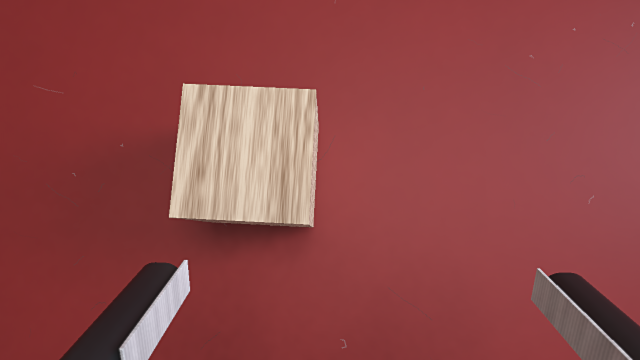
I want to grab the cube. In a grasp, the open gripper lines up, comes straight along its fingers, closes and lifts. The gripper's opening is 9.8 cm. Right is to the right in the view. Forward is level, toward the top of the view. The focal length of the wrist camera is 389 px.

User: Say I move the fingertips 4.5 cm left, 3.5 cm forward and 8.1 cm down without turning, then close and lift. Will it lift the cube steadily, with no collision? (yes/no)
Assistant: yes
